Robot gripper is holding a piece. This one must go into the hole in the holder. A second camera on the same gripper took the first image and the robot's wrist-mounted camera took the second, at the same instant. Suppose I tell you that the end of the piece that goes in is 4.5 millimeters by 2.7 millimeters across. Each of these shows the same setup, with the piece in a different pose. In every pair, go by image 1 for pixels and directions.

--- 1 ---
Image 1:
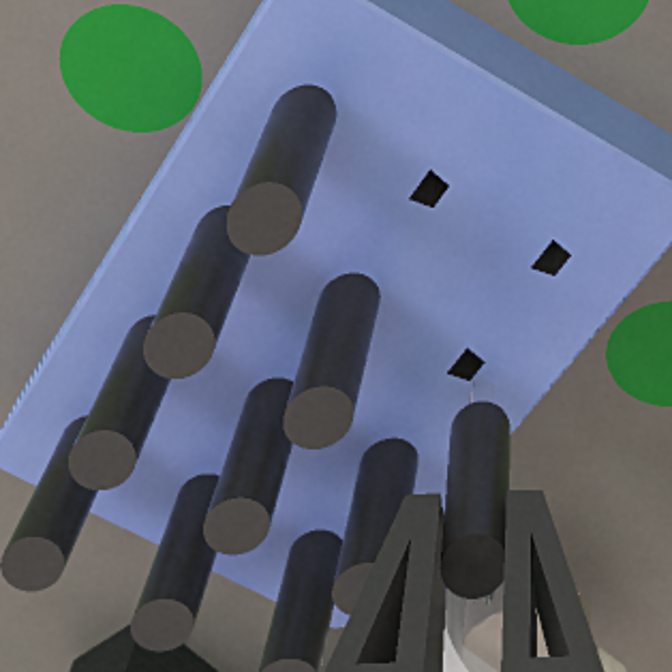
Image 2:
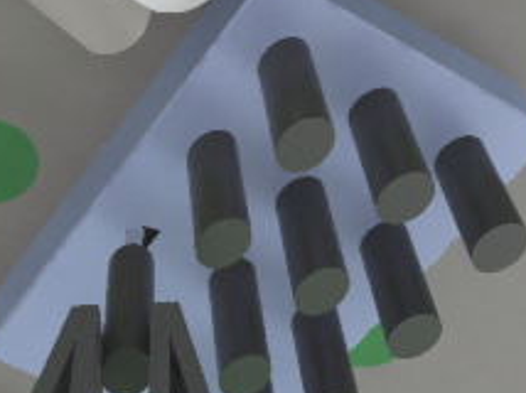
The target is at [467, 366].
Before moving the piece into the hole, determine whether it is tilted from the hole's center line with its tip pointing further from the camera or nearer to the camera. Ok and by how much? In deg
0°
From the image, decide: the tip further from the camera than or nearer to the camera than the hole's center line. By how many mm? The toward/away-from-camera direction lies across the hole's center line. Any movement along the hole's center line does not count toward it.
Further, 2 mm
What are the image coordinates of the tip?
[482, 393]
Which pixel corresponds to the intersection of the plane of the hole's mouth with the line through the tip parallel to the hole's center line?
[483, 380]

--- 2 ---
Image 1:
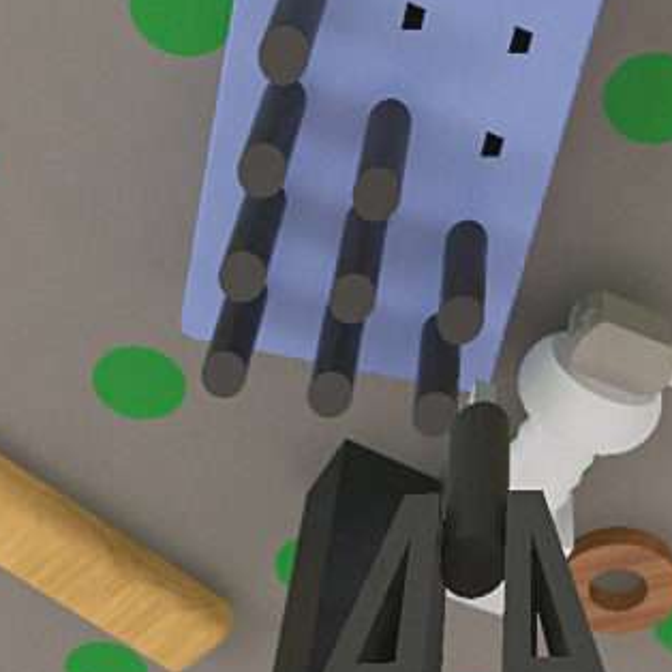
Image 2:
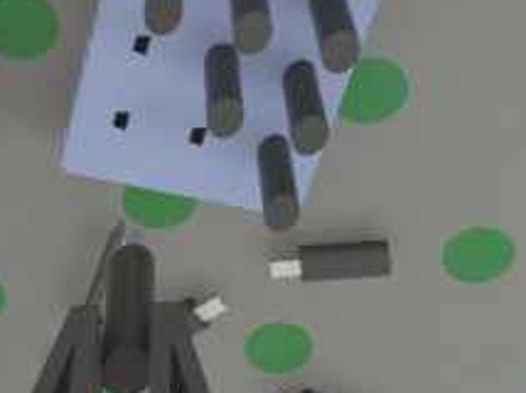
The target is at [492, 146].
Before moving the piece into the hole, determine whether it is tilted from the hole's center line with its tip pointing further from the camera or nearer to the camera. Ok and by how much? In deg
0°
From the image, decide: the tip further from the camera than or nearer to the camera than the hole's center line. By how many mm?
0 mm
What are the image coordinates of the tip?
[482, 393]
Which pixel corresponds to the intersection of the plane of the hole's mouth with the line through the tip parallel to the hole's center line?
[492, 145]

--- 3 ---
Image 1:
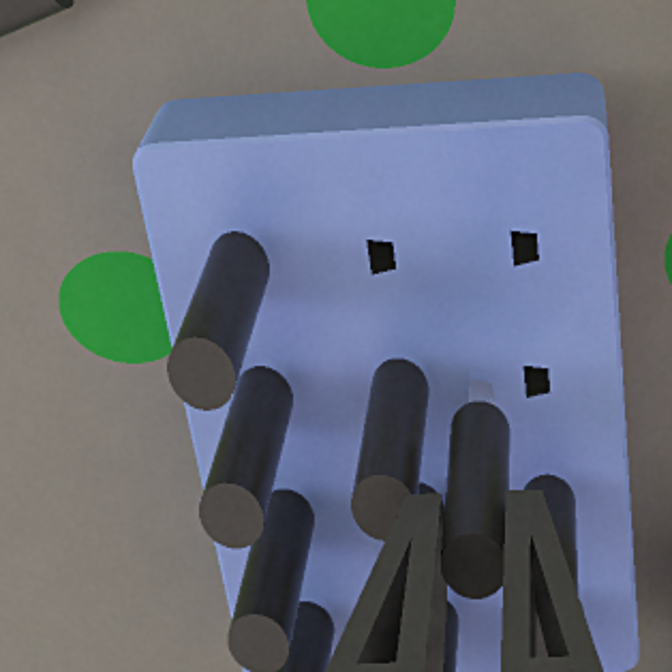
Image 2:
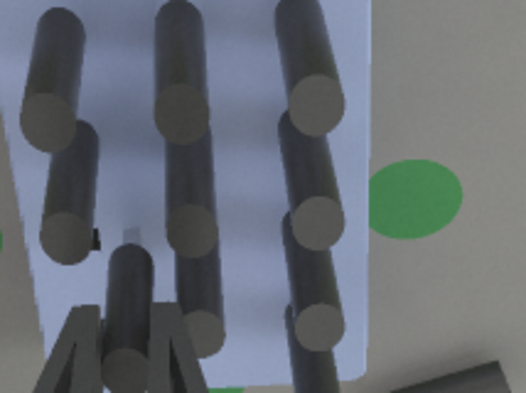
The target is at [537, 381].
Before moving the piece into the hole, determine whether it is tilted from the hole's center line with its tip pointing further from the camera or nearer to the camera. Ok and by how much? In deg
Nearer, 2°
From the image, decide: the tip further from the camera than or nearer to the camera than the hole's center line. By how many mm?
Further, 1 mm
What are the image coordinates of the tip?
[482, 393]
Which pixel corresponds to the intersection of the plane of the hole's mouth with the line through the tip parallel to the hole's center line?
[482, 389]

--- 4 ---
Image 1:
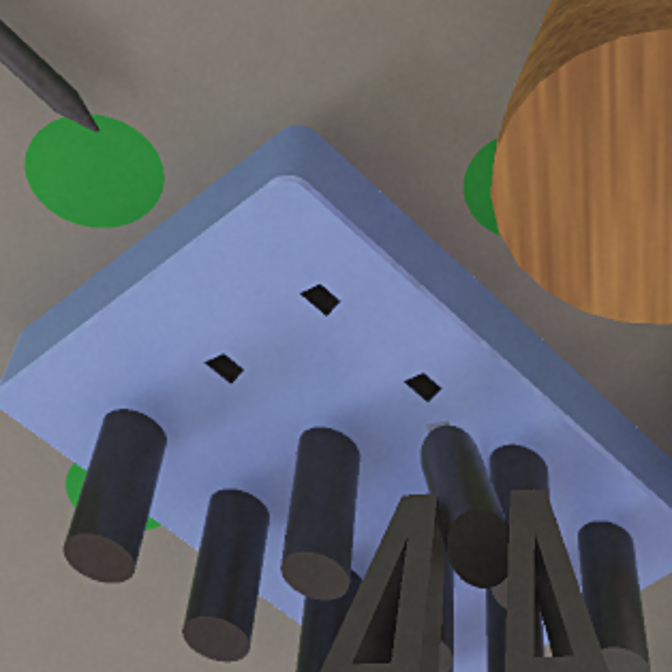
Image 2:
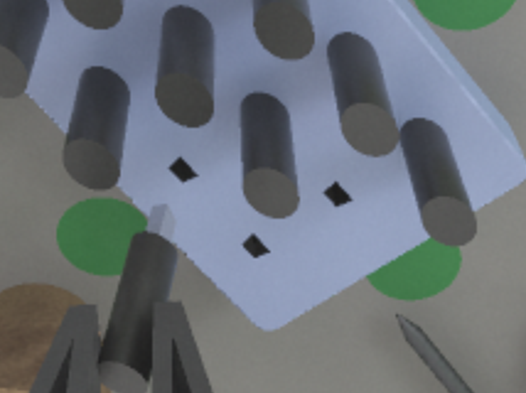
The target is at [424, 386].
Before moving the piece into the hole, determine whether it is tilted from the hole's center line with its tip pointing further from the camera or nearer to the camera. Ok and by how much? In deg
Further, 19°
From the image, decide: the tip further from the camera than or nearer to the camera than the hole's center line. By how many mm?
Nearer, 1 mm
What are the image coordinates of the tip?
[442, 436]
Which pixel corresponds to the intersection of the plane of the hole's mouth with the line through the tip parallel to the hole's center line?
[443, 380]

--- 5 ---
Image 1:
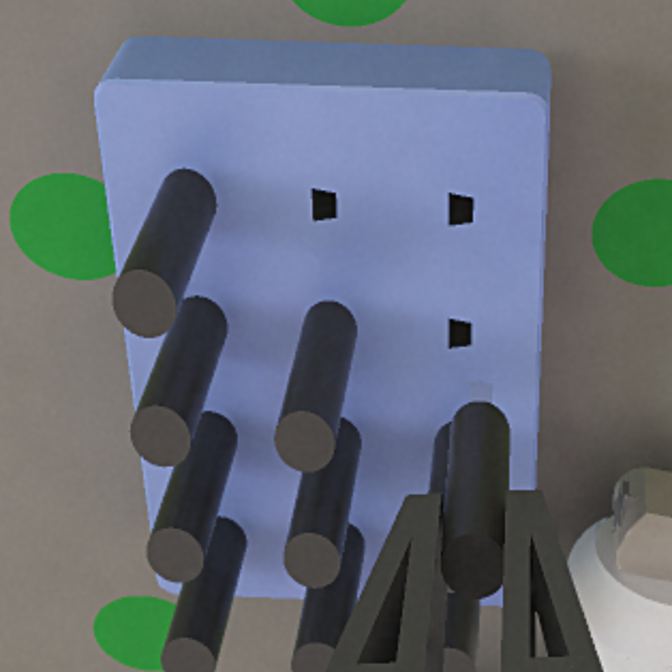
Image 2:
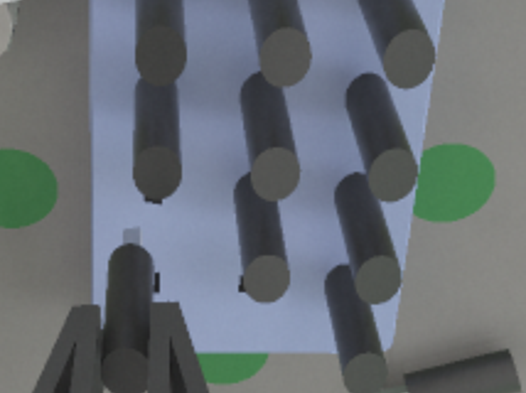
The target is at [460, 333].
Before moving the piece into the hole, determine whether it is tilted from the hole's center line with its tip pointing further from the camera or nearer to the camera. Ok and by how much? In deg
Further, 1°
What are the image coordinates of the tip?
[482, 393]
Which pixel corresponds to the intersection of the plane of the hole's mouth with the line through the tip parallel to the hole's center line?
[486, 334]
